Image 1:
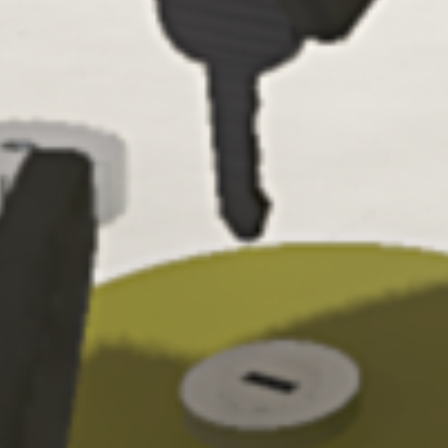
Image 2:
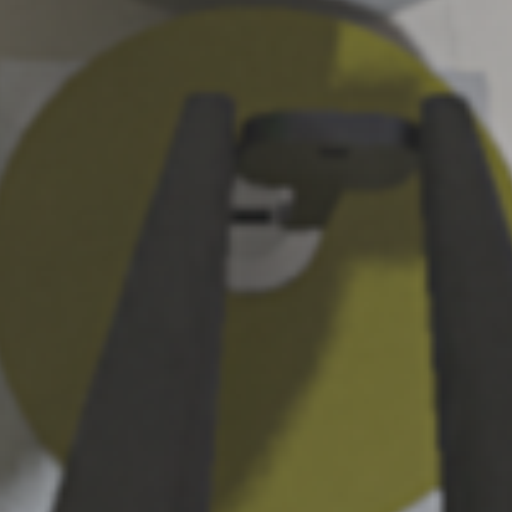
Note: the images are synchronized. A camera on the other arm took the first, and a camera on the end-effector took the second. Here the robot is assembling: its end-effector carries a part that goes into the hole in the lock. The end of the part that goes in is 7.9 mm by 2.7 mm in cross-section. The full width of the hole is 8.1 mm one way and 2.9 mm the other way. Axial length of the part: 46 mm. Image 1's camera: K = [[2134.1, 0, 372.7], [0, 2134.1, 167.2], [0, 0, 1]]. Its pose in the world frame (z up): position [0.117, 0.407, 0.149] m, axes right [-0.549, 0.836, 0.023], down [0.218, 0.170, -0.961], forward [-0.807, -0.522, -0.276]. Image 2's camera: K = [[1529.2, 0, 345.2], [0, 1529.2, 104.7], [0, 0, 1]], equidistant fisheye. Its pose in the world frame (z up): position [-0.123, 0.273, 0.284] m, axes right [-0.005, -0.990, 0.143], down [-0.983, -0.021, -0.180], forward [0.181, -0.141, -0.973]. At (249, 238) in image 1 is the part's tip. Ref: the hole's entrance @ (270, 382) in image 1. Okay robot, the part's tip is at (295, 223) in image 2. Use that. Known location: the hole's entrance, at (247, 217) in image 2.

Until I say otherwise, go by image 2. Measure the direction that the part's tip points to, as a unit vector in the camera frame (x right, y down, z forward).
[-0.14, 0.32, 0.94]
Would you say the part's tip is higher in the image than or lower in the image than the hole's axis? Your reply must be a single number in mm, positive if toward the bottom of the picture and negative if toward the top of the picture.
5.3
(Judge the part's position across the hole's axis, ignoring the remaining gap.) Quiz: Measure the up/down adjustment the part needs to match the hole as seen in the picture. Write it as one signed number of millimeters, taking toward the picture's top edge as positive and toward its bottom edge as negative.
+5.3 mm
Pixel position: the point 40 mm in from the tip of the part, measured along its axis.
(331, 142)
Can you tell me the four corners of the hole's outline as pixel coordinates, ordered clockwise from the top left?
(221, 207), (273, 208), (273, 226), (221, 225)
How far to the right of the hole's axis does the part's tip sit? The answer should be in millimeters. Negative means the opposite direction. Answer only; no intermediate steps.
5.8
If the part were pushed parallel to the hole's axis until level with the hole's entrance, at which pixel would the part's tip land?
(283, 251)
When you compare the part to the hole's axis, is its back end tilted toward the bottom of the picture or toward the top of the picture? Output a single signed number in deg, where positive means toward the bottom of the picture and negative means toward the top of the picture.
0
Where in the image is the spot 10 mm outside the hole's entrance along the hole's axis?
(252, 200)
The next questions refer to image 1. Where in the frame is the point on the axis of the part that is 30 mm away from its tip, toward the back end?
(231, 23)
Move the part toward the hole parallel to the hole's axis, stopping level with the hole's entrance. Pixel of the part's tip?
(259, 356)
